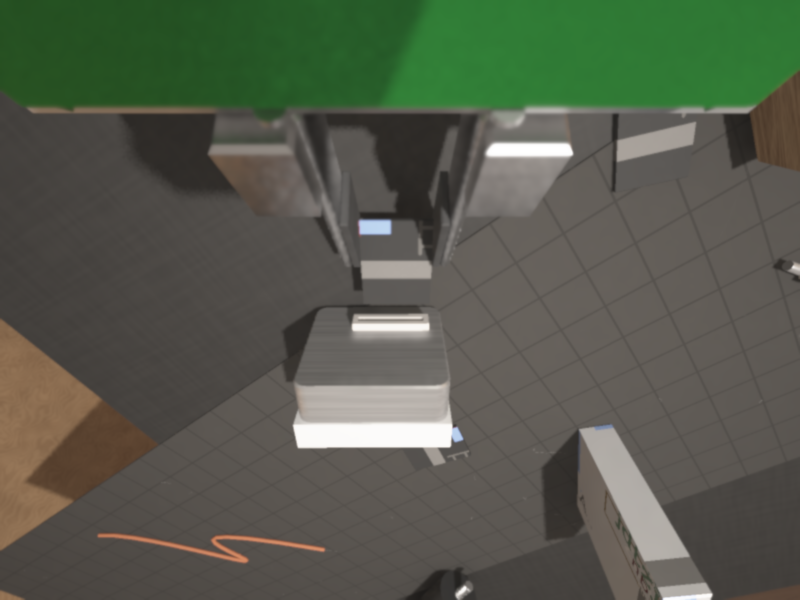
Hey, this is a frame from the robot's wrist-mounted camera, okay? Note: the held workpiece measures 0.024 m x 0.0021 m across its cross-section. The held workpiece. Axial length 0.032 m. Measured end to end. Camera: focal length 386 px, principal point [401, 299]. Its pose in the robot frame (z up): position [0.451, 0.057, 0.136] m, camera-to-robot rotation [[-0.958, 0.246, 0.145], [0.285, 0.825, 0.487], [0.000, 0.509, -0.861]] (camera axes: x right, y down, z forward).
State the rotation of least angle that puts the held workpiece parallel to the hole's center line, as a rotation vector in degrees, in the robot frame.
[2, -1, 0]
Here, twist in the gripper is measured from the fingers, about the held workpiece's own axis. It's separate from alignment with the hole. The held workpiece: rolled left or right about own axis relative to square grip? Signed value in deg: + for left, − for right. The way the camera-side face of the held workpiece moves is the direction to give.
0
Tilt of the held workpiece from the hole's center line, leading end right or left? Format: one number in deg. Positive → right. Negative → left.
0
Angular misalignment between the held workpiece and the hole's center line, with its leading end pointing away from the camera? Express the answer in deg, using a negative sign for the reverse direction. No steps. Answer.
2
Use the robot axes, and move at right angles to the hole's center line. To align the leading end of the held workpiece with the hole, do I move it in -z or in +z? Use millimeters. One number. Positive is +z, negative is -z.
-0.8
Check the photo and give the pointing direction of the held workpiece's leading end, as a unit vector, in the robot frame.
[0.29, 0.96, -0.04]
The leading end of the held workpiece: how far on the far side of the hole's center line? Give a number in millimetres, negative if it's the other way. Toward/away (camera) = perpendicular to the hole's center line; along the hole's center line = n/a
-0.8
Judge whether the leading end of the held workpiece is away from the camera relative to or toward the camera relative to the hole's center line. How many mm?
toward, 0.8 mm
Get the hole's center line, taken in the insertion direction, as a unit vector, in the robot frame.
[0.28, 0.96, 0.00]
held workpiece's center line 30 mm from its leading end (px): [396, 225]
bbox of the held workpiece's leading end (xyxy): [363, 301, 429, 304]
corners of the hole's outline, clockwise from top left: [358, 317], [423, 316], [423, 320], [357, 321]
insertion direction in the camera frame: [0.01, 0.86, 0.51]
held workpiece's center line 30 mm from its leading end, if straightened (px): [395, 223]
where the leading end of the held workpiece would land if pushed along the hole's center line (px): [397, 320]
